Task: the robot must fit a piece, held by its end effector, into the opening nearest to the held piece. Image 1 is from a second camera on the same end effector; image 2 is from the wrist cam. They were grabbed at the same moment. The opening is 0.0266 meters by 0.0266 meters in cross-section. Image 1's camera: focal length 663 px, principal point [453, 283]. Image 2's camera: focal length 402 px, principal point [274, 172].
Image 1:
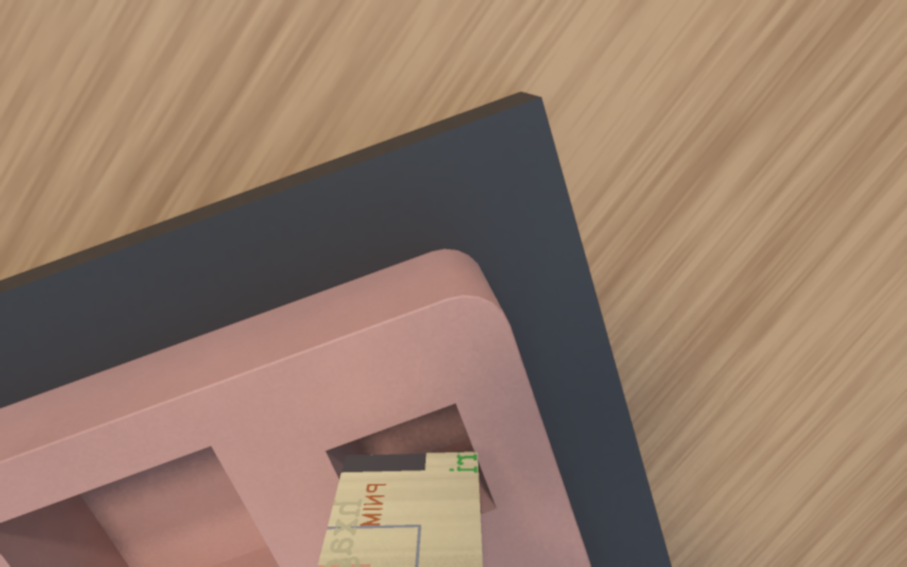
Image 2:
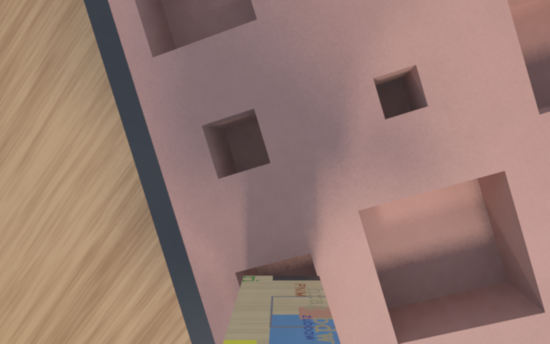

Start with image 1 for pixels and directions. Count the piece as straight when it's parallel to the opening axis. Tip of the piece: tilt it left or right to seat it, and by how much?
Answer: Left by 8°
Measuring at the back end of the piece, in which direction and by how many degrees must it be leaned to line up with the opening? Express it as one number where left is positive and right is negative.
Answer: -8°
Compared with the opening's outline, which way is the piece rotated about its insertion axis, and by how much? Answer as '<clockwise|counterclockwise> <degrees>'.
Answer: clockwise 17
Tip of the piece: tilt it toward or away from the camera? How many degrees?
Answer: Away, 2°
